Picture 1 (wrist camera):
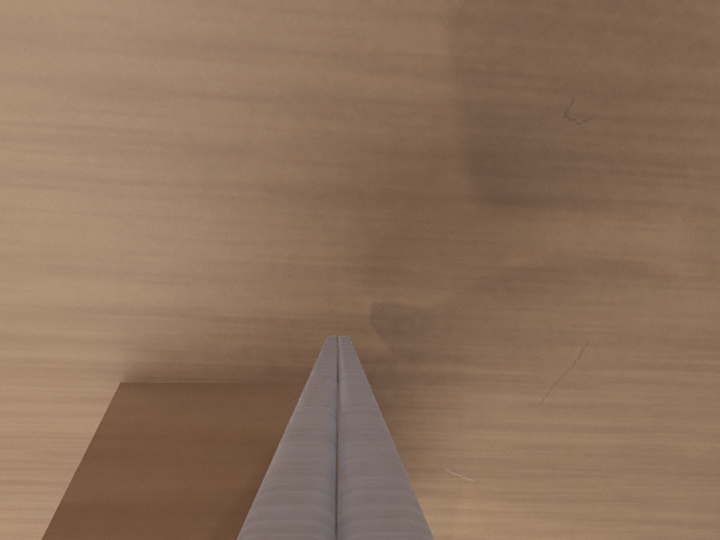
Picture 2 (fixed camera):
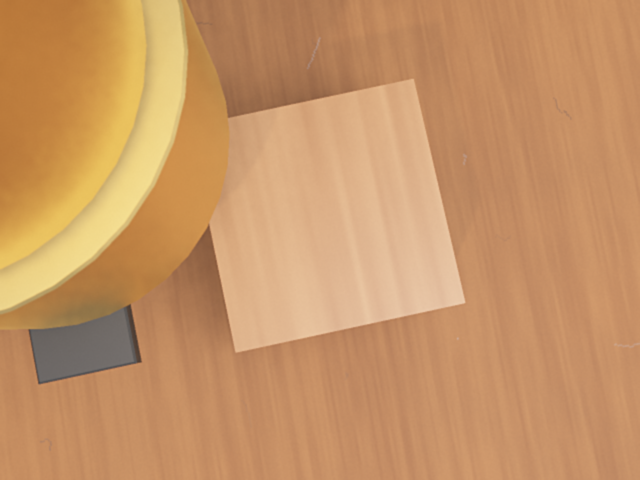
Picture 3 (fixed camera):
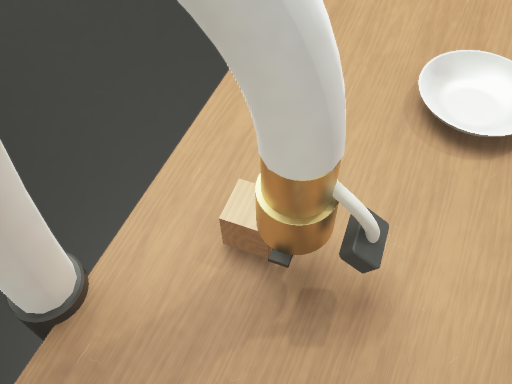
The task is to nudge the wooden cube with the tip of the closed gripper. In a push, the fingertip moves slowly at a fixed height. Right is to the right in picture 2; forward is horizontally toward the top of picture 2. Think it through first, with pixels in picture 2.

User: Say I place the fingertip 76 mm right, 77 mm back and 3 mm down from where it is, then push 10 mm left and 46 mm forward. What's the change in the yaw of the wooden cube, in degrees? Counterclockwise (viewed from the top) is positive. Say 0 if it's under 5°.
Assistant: Center of mass: (325, 226)
Path: (373, 447) to (340, 295)
The line of the push goes through the center of mass.
That leaves almost no lever to turn it.
Answer: 0
